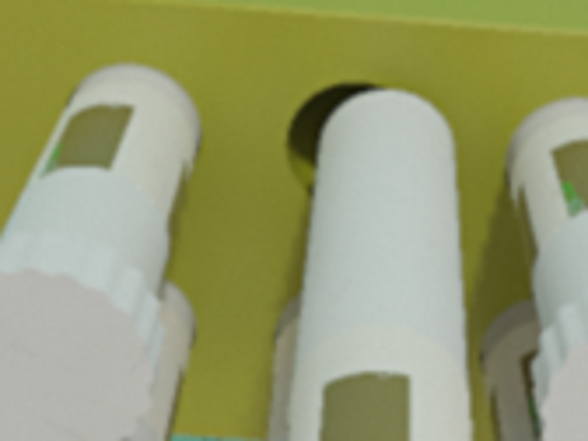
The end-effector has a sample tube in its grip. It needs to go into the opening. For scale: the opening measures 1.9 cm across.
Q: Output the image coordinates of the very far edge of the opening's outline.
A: [354, 209]

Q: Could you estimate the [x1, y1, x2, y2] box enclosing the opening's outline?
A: [286, 81, 422, 209]

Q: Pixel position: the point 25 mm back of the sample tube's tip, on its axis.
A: [384, 238]

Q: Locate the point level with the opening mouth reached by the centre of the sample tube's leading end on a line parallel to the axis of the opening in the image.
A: [386, 143]

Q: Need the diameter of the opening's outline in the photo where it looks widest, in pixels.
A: 136

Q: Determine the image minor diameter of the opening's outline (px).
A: 127

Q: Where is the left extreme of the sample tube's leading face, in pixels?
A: [327, 149]

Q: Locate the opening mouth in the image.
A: [353, 147]

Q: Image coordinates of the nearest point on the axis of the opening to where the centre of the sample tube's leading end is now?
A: [353, 153]

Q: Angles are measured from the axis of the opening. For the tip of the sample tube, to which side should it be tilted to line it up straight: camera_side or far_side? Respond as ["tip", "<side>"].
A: ["tip", "far_side"]

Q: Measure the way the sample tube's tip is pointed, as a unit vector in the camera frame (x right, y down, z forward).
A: [0.02, -0.54, 0.84]

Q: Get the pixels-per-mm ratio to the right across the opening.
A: 7.2

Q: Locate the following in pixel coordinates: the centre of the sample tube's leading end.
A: [386, 149]

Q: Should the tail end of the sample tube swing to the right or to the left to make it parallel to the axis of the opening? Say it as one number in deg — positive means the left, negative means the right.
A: -1

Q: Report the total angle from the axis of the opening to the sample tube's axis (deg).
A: 4
